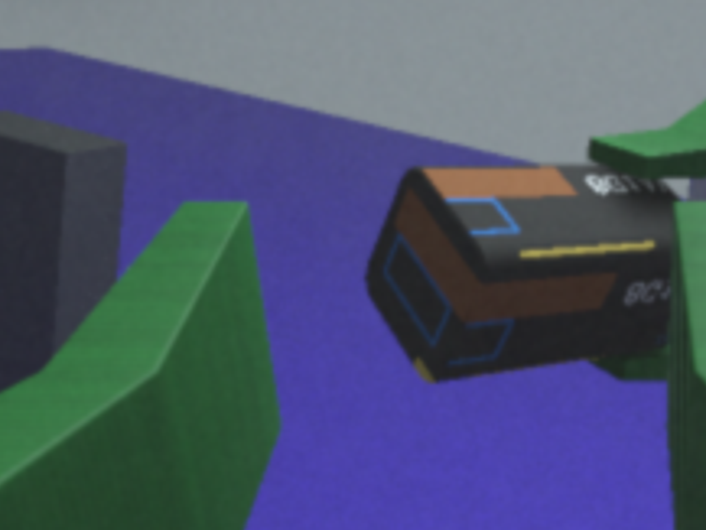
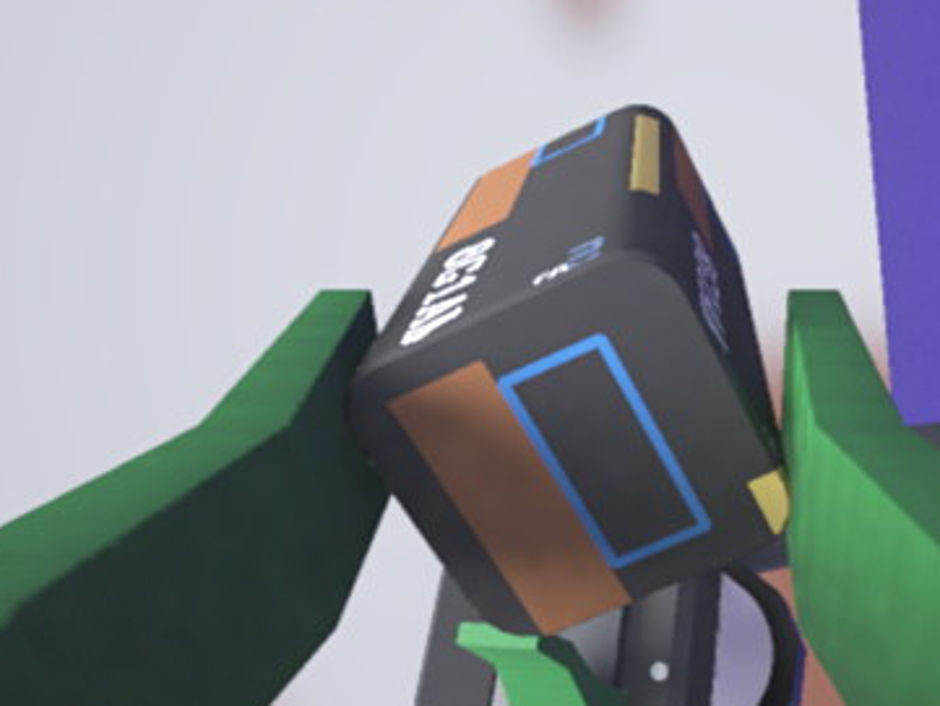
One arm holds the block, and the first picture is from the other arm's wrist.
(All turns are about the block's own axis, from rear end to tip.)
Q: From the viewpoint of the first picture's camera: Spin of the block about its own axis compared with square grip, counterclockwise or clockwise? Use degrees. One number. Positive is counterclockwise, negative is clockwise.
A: -25

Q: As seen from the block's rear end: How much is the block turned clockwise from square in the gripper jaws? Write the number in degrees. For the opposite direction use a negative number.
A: -25
